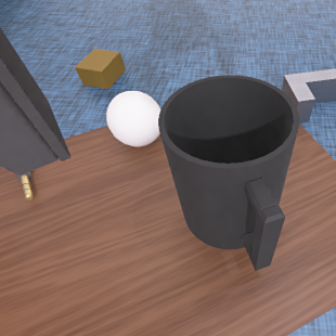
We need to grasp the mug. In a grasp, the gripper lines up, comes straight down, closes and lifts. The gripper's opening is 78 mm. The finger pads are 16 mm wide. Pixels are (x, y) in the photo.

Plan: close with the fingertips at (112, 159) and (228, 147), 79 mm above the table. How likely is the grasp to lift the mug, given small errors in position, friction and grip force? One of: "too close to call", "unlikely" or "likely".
likely
